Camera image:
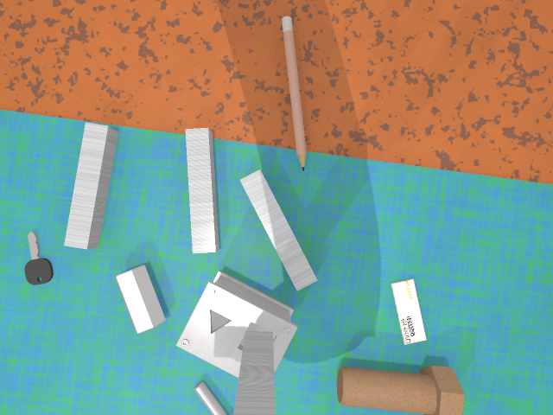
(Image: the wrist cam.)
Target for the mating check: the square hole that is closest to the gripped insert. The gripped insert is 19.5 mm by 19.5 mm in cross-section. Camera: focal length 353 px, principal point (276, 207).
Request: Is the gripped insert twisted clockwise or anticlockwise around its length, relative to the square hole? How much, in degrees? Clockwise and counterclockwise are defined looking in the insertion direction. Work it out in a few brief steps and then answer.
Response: Across its tip, its midline runs from (244, 344) to (272, 344)
Matched to the square hole, that would run from (246, 338) to (270, 350)
So it's rolled about 25° anticlockwise
=> Anticlockwise, 25 deg
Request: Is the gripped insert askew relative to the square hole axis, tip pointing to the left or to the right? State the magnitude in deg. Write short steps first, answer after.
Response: Tip at (258, 344)
50 mm back along its center line: (256, 389)
If it were straight, that would be at (254, 376)
The difference has a component of 2.8 px to the right
At about 1.78 px/mm, that's 2.8 / 1.78 = 1.6 mm
Its rear end leans asin(1.6 / 50) = 2° that way, so its tip points to the left
=> Left, 2 deg
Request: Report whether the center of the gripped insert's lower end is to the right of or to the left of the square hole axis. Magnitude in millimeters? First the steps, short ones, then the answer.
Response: Tip at (258, 344), square hole at (257, 341)
Gap along the axis ≈ 13.4 mm
Pushed straight in, it lands at (259, 337)
Its miss has a component of 1.5 px to the right
Scale that way ≈ 1.35 px/mm
Offset = 1.5 / 1.35 = 1.1 mm
=> Right, 1.1 mm
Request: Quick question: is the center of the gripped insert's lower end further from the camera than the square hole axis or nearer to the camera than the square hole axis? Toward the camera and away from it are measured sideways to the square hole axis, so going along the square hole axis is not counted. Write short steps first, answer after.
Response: Tip at (258, 344), square hole at (257, 341)
Gap along the axis ≈ 13.4 mm
Pushed straight in, it lands at (259, 337)
Its miss has a component of 4.1 px nearer to the camera
Scale that way ≈ 1.36 px/mm
Offset = 4.1 / 1.36 = 3.0 mm
=> Nearer
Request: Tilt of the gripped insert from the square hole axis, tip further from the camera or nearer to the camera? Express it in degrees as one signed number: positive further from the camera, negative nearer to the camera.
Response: -8
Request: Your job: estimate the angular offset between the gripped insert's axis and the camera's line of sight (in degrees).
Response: 28 deg
